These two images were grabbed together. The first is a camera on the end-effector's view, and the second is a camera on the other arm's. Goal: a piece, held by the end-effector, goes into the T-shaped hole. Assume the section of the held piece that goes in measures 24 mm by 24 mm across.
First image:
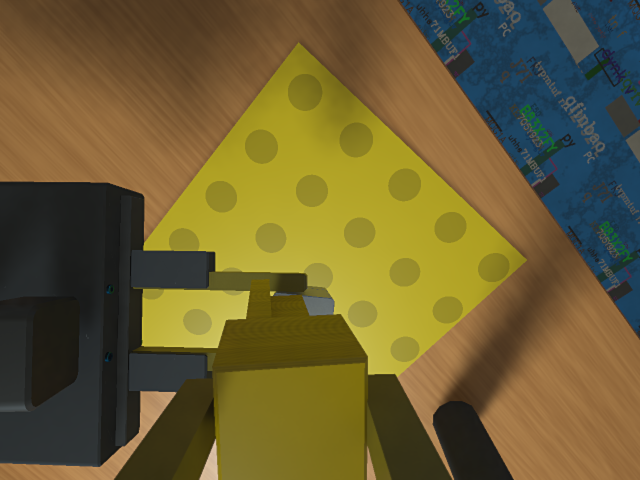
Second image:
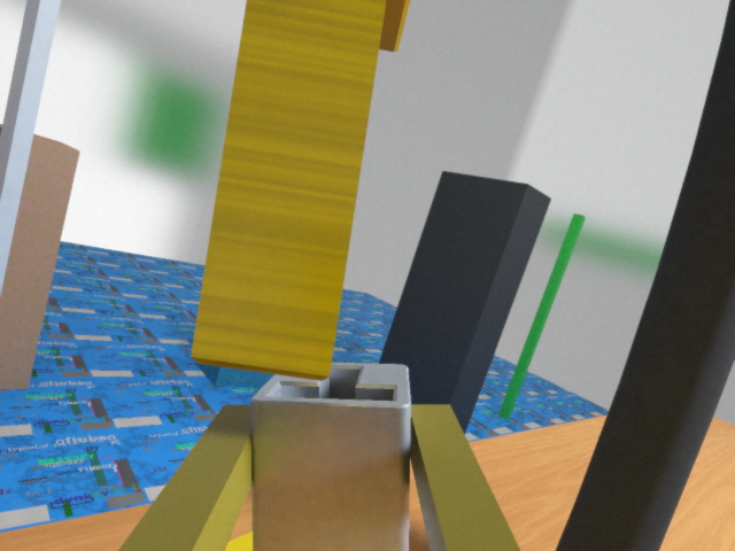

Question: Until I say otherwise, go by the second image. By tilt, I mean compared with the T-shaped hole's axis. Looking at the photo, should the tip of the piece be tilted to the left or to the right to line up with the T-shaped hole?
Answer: To the right.
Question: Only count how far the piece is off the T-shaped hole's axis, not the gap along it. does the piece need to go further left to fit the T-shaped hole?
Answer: no
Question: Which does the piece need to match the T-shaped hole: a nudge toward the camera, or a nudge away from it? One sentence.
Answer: It needs a nudge away from the camera.
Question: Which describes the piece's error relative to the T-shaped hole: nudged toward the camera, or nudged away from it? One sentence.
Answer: It's nudged toward the camera.
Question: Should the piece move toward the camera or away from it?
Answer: away
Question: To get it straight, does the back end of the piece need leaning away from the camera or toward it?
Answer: Toward the camera
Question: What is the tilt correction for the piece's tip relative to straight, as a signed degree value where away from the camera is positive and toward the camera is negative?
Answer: +4.4°
